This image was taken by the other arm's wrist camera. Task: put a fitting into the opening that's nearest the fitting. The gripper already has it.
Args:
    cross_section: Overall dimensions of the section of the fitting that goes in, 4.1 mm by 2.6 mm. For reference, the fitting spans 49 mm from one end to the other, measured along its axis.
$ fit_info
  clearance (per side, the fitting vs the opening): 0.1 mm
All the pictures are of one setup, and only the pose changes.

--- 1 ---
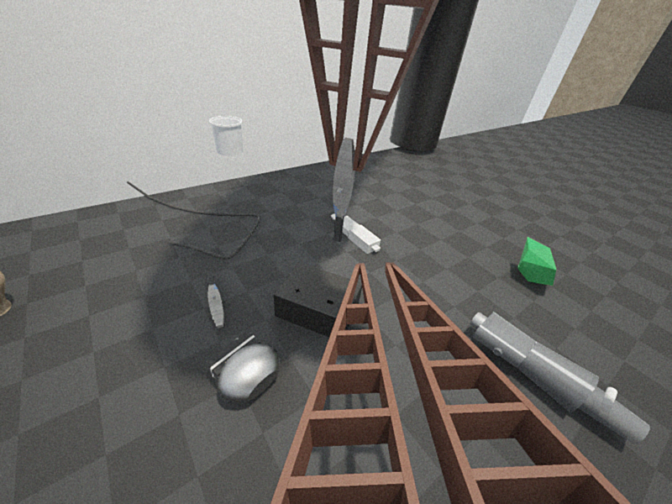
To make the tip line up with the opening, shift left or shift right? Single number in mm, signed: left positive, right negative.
0.0
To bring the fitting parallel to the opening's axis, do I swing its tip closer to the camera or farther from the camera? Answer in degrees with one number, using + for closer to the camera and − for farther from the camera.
0
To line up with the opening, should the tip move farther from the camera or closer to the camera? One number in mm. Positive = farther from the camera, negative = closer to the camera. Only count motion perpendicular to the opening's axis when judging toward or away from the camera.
0.0

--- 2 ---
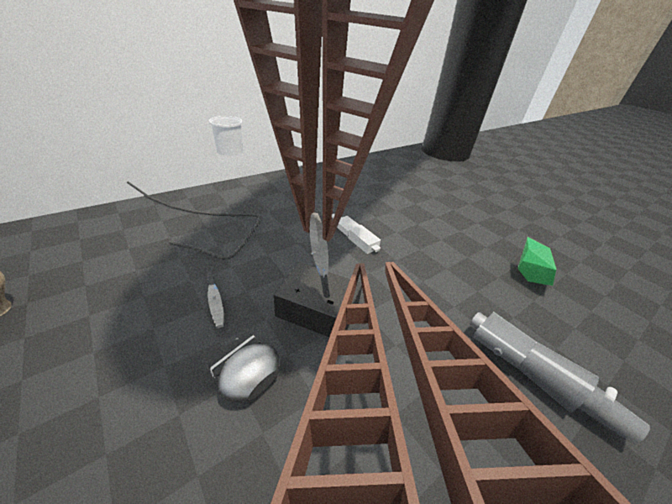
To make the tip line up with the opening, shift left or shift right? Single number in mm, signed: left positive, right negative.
-2.4
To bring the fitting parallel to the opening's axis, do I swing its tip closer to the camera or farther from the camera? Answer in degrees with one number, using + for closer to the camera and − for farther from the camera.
-15
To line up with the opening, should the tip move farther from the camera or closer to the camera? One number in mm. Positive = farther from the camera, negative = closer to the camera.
+1.4

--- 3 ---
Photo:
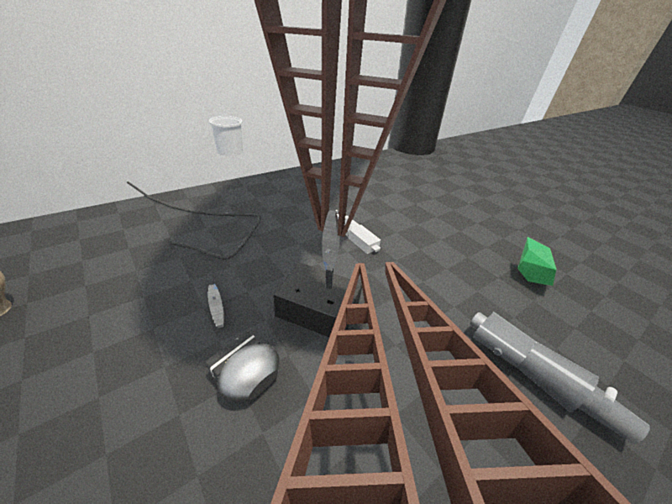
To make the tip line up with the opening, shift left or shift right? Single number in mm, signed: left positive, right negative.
-1.9
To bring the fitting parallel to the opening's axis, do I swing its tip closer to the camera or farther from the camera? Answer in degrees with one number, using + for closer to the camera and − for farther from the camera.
-1
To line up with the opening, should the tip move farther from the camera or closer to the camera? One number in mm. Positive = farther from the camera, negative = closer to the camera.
-1.0

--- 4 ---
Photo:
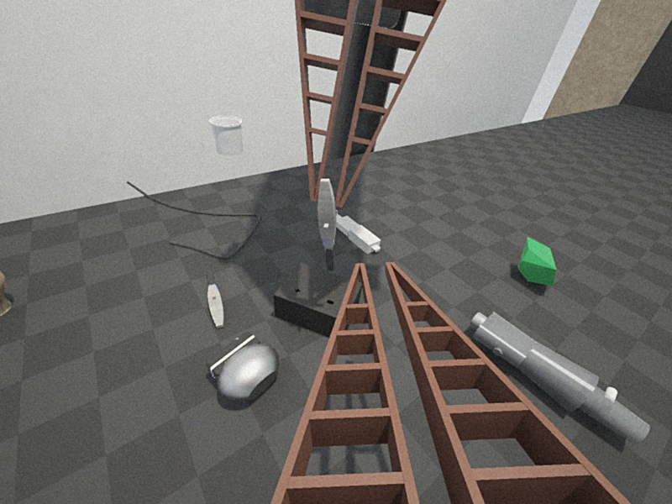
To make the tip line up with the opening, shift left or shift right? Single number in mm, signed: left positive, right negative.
-1.7
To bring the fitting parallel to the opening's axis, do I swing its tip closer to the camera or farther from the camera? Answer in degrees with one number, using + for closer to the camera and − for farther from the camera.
-1
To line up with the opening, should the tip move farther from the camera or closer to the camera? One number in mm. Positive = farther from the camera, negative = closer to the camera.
+3.2

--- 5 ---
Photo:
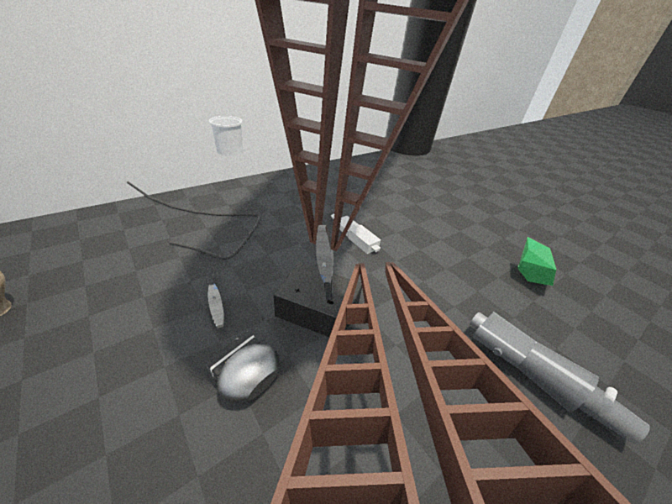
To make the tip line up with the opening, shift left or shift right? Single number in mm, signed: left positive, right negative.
-0.7
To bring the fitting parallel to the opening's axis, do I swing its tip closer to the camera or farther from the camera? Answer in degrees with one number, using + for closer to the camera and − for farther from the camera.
+1
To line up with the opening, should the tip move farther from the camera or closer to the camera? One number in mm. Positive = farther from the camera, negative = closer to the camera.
+3.0

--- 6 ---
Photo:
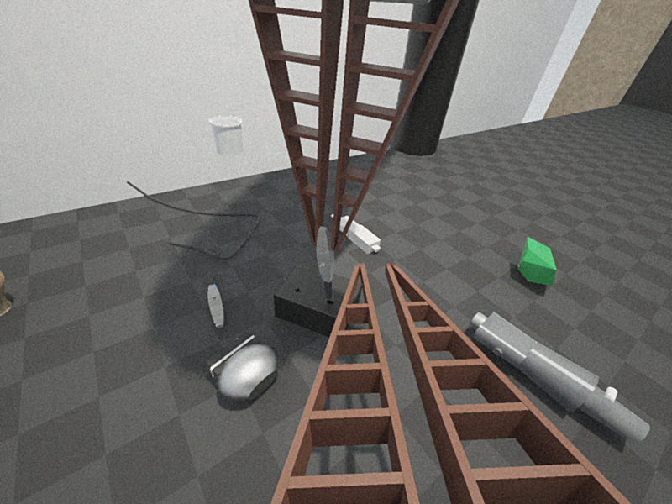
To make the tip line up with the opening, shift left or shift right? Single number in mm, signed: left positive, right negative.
-0.9
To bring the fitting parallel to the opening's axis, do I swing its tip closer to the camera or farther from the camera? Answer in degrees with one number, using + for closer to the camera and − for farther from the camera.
+1
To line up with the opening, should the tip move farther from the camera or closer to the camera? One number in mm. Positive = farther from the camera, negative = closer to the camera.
-0.7

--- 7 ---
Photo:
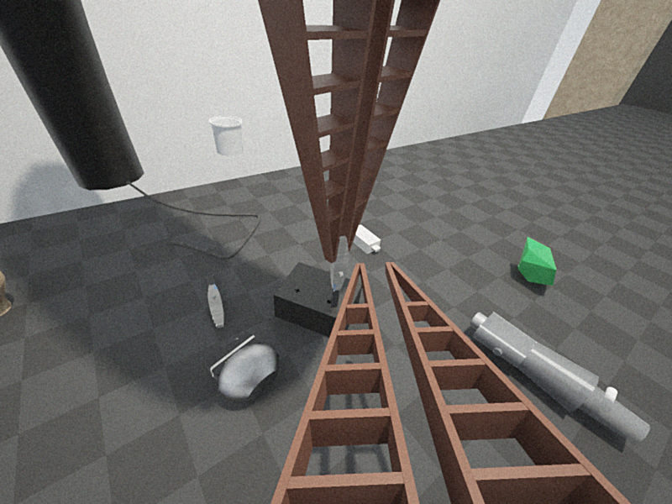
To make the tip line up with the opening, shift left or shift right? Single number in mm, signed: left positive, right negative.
+2.4
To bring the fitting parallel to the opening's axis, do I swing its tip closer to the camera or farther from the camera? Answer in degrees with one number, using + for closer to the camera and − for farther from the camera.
0
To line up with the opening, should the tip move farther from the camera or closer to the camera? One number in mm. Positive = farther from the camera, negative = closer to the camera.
+2.4

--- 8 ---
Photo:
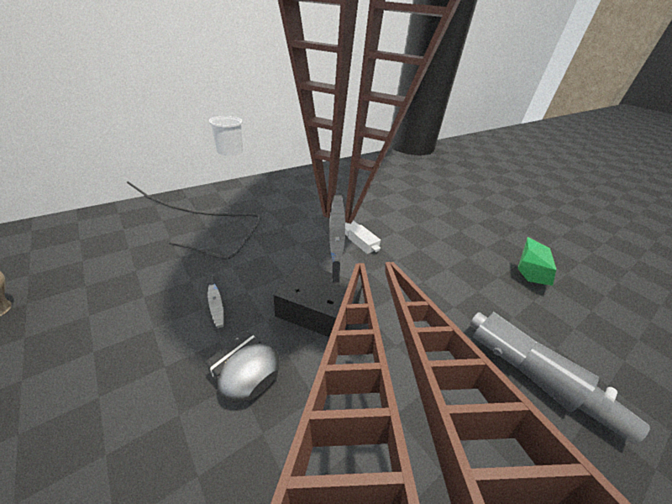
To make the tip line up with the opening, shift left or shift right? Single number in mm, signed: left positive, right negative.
+1.7
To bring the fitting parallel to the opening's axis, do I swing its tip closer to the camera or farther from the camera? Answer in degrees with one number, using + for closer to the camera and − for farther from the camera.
-5
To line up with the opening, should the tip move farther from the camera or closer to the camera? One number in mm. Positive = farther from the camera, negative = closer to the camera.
+2.2
